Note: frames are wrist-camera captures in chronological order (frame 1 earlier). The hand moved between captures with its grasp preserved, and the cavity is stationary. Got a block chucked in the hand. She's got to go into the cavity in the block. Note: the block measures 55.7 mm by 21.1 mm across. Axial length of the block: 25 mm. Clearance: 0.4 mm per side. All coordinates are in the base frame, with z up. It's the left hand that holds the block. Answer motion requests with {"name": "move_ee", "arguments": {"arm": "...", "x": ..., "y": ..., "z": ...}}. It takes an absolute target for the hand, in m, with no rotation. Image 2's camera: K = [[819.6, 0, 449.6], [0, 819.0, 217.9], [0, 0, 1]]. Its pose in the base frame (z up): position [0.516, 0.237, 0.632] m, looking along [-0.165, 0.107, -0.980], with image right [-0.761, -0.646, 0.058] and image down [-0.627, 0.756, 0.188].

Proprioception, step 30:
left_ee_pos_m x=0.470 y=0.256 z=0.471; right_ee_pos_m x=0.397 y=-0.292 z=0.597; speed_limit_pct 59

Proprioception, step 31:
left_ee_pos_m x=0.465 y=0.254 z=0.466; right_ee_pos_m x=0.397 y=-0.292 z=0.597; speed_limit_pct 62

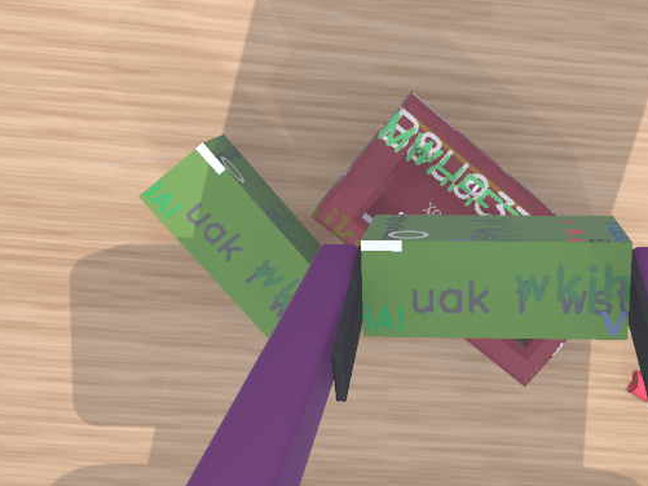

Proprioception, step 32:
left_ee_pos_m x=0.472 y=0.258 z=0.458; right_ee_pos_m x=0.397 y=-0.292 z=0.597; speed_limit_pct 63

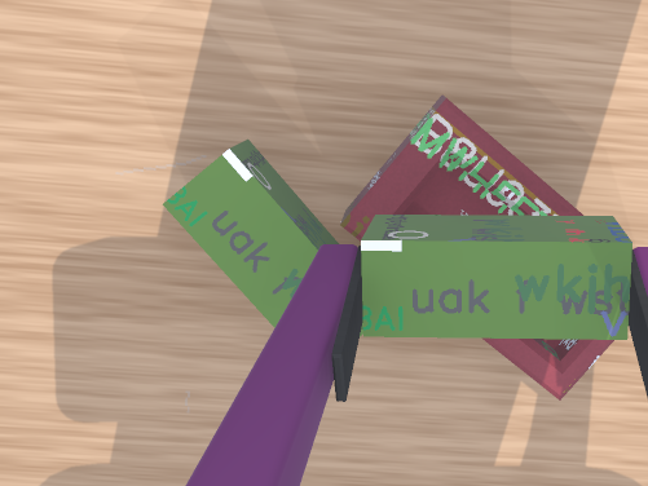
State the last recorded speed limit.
63%
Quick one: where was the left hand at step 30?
x=0.470 y=0.256 z=0.471
